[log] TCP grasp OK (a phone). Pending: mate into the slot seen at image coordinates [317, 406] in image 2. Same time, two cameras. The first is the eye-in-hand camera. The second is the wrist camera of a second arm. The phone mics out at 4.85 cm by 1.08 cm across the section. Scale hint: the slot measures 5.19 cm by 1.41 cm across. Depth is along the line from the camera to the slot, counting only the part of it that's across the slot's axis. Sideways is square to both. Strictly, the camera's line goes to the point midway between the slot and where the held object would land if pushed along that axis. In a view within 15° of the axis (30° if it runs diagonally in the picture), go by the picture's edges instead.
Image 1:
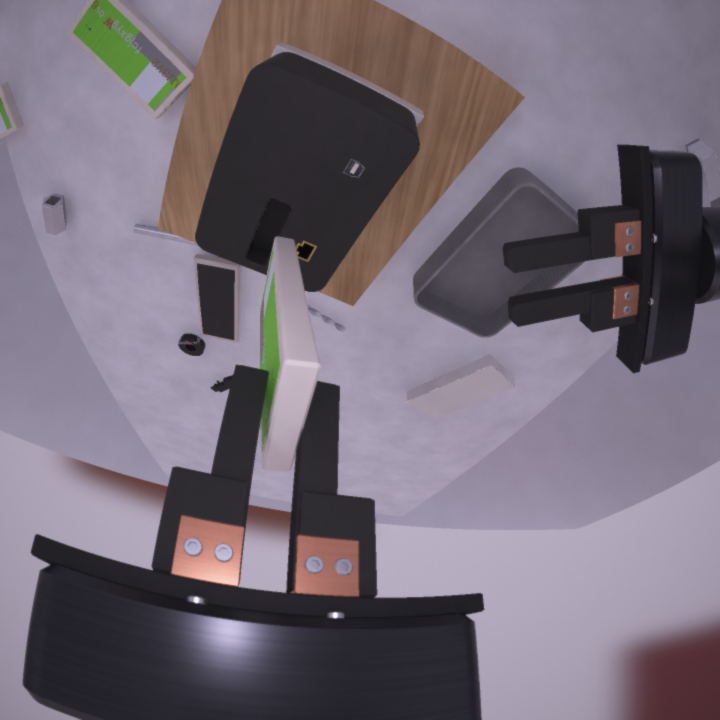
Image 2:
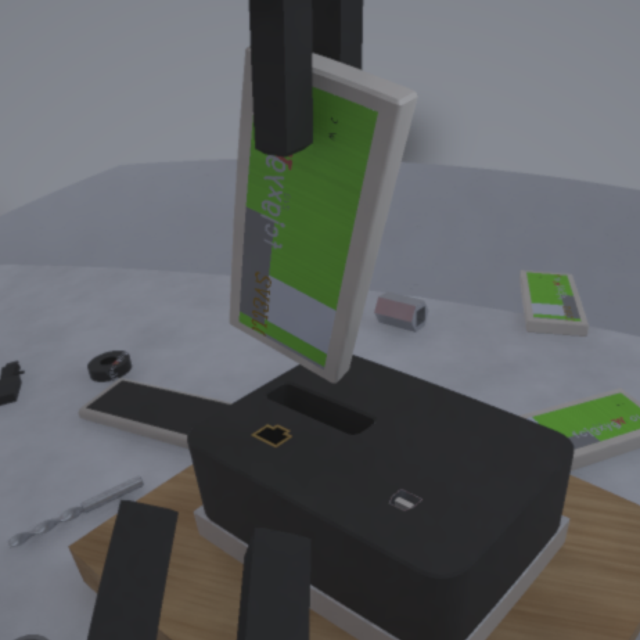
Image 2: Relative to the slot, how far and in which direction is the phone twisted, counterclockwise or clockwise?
It's twisted 10° counterclockwise.
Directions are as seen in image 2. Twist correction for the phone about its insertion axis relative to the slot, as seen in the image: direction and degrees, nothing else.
clockwise 10°
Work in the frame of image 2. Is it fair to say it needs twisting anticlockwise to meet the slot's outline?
No
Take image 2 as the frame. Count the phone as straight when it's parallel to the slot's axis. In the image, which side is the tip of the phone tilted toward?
Left
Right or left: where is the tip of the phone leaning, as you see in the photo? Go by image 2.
left
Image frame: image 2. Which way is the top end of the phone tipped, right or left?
It's tipped right.
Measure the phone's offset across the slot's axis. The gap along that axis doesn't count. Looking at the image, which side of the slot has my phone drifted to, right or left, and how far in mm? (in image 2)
Left, 9 mm
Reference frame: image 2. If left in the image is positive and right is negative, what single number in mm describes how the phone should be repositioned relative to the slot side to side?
-9 mm
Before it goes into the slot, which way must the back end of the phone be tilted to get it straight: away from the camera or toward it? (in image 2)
The back end must be tilted 21° away from the camera.
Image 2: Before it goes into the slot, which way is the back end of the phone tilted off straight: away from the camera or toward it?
The back end is tilted 21° toward the camera.
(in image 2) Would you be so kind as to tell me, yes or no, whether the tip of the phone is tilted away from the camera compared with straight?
Yes
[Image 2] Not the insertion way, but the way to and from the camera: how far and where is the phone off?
11 mm too close to the camera
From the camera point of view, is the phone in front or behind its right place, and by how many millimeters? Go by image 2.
In front, 11 mm
